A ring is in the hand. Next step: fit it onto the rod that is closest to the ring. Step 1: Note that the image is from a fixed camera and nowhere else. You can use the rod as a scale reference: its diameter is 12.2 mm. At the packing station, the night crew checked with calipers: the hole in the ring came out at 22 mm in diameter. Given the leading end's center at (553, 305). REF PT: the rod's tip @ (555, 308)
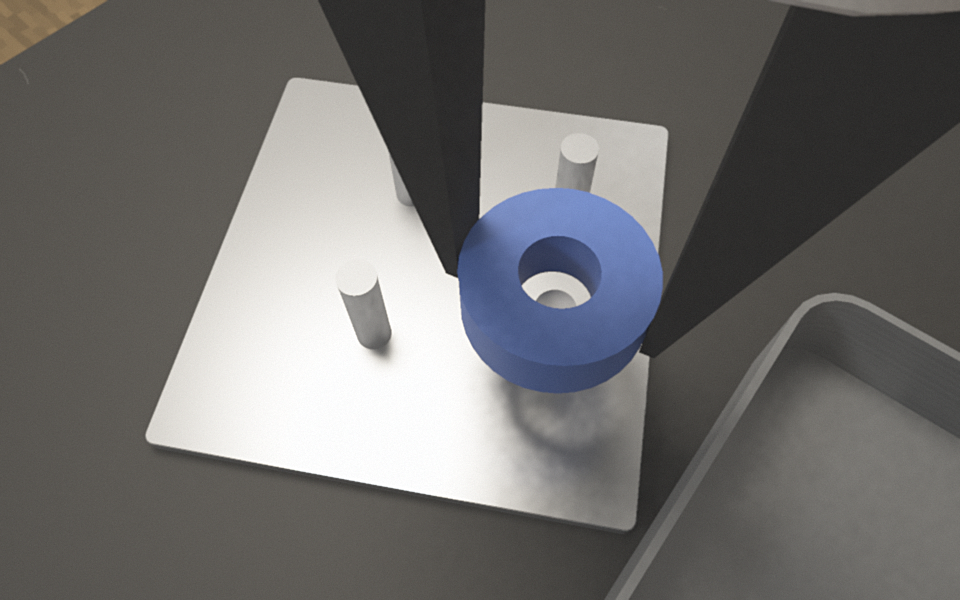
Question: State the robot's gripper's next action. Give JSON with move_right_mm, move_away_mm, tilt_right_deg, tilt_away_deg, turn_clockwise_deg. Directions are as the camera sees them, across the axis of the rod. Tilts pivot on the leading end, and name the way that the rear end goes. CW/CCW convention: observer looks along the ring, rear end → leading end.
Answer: {"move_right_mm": 0.6, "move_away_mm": -0.8, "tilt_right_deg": 0, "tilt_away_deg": 0, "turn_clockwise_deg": 0}
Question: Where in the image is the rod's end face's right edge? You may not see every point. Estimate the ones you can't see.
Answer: (576, 312)
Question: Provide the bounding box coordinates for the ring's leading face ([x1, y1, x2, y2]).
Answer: [460, 226, 648, 393]
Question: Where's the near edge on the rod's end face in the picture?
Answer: (552, 327)
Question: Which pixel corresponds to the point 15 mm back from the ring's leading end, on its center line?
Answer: (558, 279)
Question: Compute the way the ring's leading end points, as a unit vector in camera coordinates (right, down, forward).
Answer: [0.01, 0.46, 0.89]
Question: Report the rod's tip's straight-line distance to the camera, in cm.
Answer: 21.1 cm
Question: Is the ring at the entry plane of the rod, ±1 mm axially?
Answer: Yes
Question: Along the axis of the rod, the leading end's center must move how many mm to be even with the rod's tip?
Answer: 0.2 mm
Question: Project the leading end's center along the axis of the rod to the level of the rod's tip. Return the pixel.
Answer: (553, 305)
